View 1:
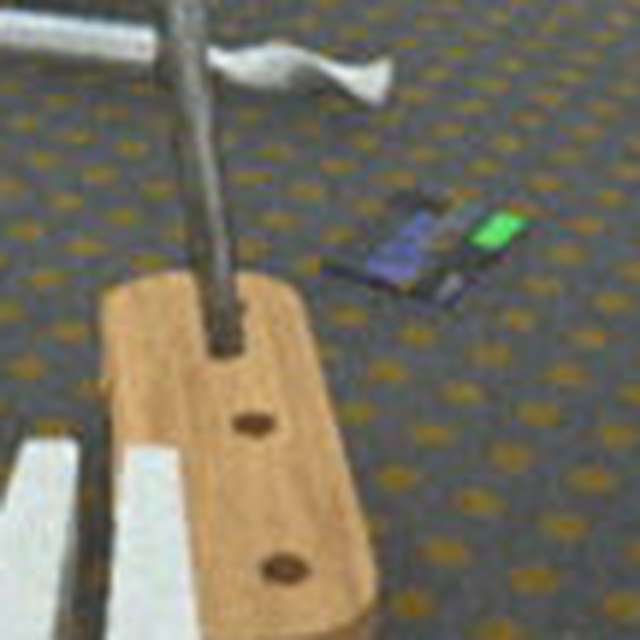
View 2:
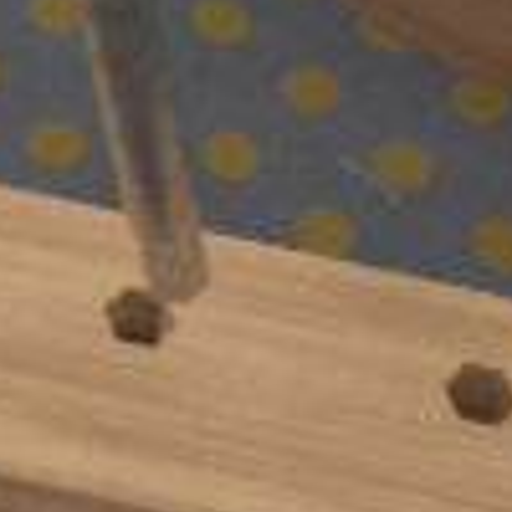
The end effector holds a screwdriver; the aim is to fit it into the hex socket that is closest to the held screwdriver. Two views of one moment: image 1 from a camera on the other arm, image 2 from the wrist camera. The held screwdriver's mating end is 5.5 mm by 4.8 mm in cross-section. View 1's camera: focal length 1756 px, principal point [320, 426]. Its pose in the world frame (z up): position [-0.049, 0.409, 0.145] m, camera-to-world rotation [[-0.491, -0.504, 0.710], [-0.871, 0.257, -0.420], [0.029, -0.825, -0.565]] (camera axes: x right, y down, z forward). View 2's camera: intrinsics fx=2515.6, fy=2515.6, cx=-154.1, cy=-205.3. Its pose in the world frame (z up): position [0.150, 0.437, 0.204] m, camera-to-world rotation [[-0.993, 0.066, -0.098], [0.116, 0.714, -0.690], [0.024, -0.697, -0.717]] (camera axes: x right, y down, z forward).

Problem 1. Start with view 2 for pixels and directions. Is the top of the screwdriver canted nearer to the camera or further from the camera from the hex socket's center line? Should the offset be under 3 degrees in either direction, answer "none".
nearer
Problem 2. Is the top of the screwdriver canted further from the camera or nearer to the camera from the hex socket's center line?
nearer
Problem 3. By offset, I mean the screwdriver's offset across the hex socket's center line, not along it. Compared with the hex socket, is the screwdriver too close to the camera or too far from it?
Too close
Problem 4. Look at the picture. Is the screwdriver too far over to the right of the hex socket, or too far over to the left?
right
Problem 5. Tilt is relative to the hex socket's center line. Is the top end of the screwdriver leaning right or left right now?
Left
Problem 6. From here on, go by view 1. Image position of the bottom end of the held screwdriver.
[227, 353]
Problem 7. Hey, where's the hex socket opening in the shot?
[254, 424]
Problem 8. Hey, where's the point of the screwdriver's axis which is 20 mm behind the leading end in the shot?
[203, 189]
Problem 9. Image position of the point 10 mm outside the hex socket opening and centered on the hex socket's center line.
[254, 355]
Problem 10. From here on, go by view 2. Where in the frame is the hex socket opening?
[140, 316]
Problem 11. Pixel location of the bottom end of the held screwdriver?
[176, 278]
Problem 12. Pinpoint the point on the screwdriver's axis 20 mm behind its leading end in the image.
[147, 143]
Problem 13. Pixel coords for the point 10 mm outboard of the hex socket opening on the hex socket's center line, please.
[153, 249]
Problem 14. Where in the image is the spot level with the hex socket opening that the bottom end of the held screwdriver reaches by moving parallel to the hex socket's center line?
[159, 358]
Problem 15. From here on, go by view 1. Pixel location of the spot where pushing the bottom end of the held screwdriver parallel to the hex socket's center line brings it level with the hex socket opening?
[227, 436]
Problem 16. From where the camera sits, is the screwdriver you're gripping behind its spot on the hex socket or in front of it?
In front
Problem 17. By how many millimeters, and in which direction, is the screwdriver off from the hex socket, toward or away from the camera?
2.6 mm toward the camera
